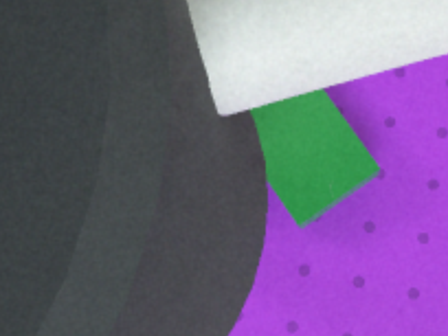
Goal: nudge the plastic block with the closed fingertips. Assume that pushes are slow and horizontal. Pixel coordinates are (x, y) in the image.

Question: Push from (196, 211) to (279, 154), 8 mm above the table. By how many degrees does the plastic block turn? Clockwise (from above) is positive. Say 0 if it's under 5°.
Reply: 0
